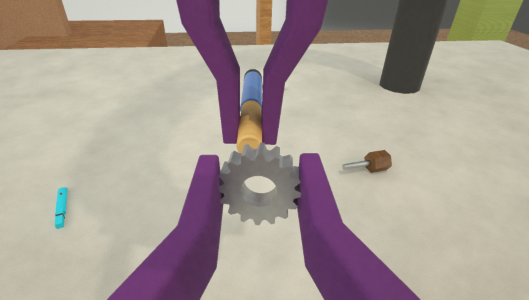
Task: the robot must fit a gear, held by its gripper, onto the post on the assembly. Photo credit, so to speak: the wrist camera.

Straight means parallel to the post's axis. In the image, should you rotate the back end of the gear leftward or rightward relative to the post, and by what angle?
Rightward, 5°

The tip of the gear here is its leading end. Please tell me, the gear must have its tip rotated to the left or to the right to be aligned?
To the left.

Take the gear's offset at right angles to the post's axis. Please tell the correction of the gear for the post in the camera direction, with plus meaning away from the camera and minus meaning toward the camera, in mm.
-0.9 mm

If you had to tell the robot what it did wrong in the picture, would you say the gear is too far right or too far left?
I'd say it's too far right.

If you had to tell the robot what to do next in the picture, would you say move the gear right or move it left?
I'd say move it left.

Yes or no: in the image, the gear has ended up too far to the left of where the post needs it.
No
